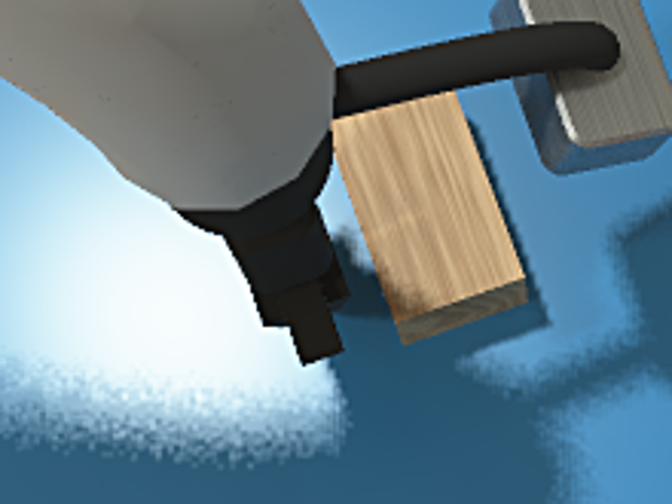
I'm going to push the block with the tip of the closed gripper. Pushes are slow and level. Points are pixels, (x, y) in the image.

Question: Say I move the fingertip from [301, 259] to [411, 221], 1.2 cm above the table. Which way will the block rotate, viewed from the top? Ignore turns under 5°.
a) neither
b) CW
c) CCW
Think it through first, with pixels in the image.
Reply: In the image, it goes mostly right.
The center of mass is at [425, 212].
The push's line passes through the center of mass.
Pushing right, through the center of mass, slides it with almost no turn.
Answer: a
